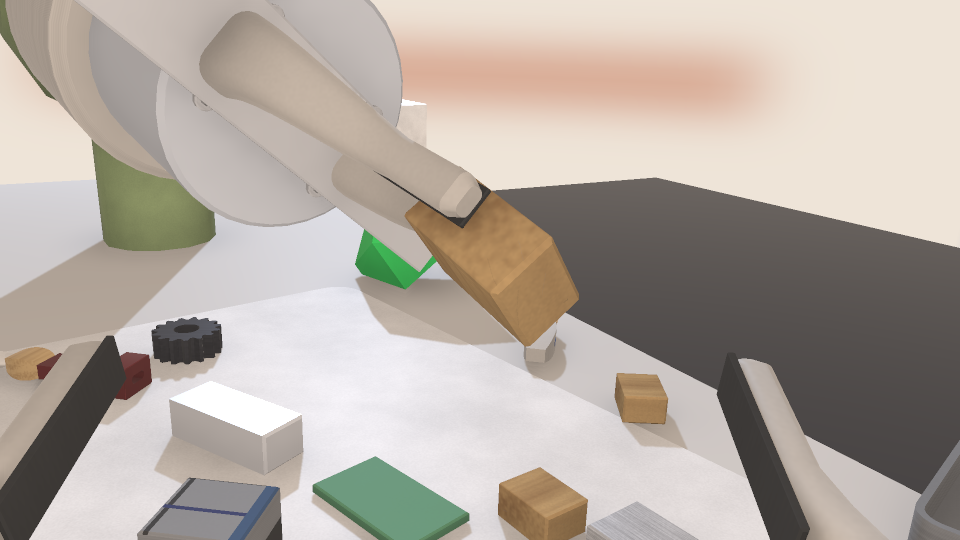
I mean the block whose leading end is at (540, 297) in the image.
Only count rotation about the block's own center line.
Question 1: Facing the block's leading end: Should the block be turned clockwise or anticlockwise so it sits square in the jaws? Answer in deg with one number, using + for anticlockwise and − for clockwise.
+9
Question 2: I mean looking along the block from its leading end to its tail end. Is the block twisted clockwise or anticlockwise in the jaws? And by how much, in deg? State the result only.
Clockwise, 9 deg
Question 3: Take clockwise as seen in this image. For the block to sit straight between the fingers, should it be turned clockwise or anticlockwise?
Anticlockwise
